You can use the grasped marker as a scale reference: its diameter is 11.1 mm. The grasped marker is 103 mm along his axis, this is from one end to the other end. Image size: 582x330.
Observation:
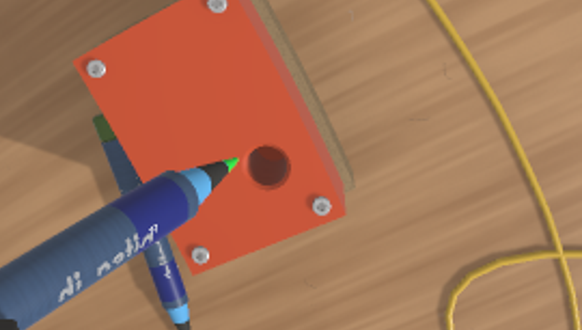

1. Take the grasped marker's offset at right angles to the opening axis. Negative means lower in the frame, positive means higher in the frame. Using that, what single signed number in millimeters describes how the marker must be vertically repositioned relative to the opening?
-12 mm
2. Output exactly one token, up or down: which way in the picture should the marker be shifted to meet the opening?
down
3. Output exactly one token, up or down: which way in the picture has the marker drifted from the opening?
up
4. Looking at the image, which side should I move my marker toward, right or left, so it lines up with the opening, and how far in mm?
Right, 5 mm
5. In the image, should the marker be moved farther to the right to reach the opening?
Yes
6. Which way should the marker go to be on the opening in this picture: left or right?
right
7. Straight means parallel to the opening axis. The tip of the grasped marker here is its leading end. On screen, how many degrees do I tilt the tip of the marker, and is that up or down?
11°, down
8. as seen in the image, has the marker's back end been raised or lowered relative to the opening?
it's been lowered.
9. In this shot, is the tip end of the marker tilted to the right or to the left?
It's tilted to the right.
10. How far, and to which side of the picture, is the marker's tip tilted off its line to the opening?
26° to the right
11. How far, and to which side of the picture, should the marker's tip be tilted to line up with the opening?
26° to the left
